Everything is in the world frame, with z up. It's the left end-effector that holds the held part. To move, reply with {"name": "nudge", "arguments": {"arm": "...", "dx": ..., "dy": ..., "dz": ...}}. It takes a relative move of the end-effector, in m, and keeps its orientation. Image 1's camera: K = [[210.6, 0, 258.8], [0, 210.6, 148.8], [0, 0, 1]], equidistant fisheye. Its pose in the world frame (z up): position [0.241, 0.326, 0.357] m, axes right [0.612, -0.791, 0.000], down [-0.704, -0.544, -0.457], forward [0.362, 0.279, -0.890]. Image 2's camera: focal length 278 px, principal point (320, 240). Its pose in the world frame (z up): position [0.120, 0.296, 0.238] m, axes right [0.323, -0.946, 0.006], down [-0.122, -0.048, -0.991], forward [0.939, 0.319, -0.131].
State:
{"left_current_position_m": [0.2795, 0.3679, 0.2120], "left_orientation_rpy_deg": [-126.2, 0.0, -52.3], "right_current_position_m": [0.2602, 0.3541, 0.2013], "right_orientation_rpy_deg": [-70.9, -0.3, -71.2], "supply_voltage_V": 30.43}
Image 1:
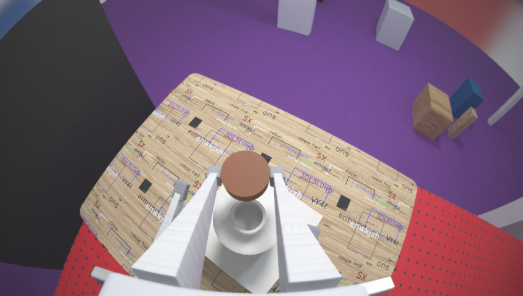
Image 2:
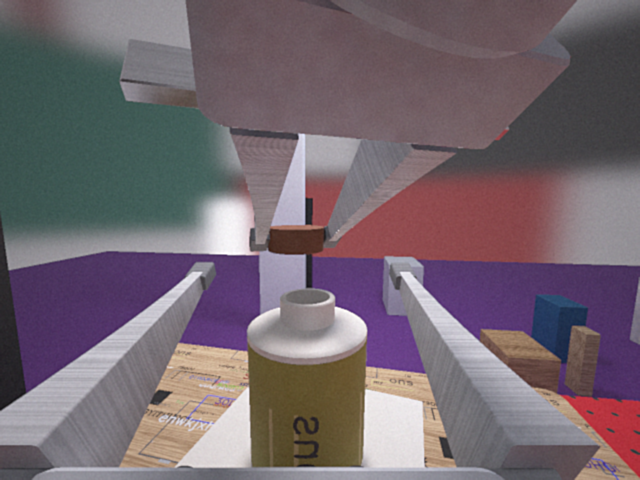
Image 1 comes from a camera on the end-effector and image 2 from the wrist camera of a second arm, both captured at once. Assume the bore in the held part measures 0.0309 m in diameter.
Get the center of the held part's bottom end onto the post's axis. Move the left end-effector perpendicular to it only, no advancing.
{"name": "nudge", "arguments": {"arm": "left", "dx": -0.0185, "dy": -0.0149, "dz": 0.0000}}
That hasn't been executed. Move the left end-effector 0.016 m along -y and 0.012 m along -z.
{"name": "nudge", "arguments": {"arm": "left", "dx": 0.0000, "dy": -0.0160, "dz": -0.0120}}
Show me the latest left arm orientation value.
[-126.2, 0.0, -52.3]
